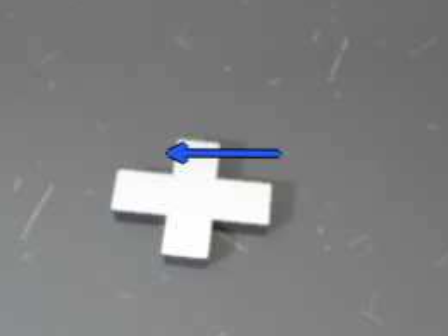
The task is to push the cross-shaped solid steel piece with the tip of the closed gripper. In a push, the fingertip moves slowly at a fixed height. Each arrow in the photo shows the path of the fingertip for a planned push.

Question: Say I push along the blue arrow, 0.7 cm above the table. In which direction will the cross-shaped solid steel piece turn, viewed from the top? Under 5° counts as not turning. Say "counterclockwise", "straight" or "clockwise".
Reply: counterclockwise

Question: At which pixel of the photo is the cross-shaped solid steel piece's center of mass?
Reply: (192, 203)

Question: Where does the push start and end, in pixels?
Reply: From (278, 153) to (170, 153)
